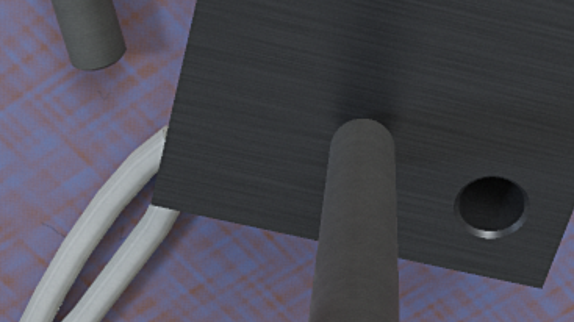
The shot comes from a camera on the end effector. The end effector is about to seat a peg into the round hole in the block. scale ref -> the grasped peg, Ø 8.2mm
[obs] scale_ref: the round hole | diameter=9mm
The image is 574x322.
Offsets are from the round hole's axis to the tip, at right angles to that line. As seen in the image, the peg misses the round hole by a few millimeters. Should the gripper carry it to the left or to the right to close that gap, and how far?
To the right, 17 mm

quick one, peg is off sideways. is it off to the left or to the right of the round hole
to the left

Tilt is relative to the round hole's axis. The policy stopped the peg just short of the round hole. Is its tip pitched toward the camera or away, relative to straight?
Its tip is pitched away from the camera.

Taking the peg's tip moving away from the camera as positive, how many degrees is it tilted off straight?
15°

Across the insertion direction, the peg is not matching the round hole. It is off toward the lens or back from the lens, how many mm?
Toward the lens, 12 mm.

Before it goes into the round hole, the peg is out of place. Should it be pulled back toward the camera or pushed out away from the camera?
Pushed out

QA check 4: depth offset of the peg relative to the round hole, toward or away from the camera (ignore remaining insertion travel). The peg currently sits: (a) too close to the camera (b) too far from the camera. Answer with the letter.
a

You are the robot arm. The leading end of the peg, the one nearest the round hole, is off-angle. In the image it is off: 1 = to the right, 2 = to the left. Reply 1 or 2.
2

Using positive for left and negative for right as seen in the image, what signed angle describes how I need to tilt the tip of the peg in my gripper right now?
-2°

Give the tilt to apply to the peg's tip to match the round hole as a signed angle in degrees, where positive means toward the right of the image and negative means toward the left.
+2°
